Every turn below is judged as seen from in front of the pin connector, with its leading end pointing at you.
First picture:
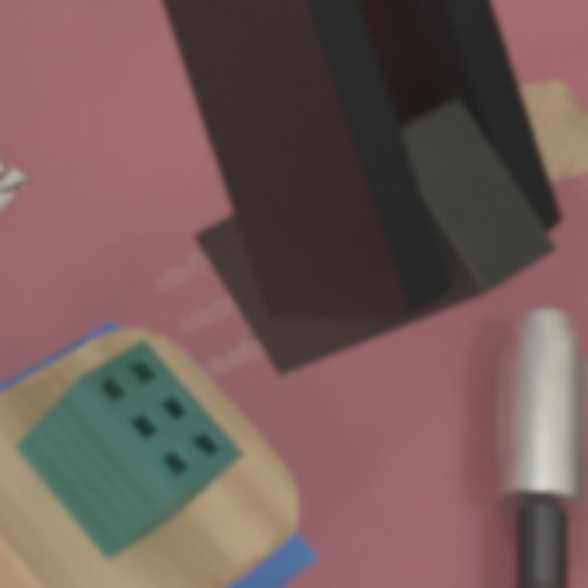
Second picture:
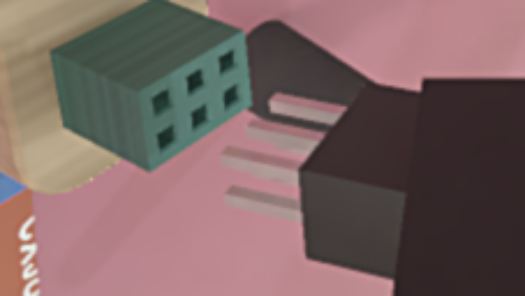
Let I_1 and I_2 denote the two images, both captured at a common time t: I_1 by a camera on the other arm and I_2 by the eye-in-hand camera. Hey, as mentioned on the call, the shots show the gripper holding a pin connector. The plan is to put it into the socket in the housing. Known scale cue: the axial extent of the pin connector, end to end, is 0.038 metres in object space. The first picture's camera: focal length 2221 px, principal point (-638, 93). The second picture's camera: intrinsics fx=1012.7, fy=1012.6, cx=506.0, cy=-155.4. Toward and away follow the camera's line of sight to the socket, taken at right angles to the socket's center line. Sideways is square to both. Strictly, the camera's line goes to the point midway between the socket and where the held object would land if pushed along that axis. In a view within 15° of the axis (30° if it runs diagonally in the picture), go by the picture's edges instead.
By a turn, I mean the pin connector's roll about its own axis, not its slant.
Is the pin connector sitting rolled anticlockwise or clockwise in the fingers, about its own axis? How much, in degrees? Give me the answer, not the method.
0.0°
